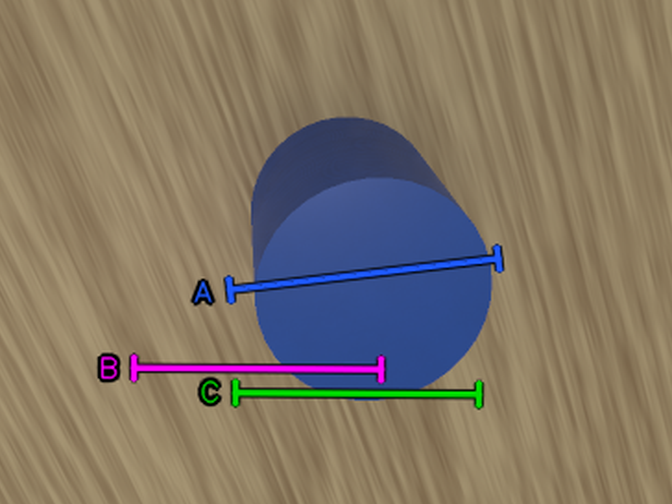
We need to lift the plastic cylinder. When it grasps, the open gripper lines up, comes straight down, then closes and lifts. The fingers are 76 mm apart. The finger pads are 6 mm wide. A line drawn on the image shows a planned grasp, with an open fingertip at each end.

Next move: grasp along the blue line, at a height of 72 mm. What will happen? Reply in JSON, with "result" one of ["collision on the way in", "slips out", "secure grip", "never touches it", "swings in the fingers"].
{"result": "secure grip"}
